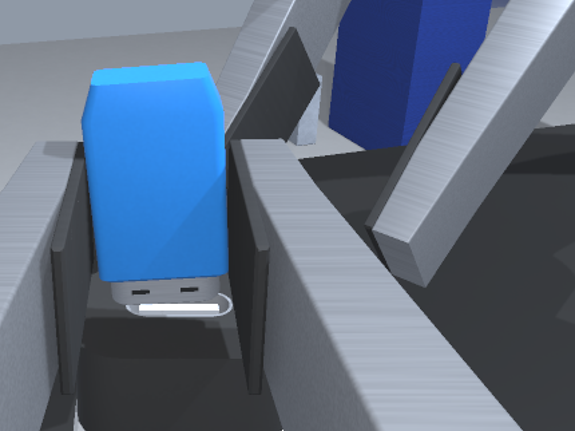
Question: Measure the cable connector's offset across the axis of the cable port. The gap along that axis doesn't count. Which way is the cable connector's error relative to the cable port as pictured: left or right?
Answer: Left

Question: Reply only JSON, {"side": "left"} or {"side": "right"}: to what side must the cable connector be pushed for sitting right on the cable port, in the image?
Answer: {"side": "right"}

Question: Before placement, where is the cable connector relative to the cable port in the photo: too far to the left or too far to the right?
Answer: It's too far to the left.

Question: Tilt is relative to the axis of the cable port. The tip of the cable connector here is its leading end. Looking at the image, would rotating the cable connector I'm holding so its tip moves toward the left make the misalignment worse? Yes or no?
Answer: No

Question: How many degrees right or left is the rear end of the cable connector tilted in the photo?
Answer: 5° left.

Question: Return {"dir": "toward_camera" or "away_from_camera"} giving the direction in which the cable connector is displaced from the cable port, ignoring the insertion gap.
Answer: {"dir": "toward_camera"}
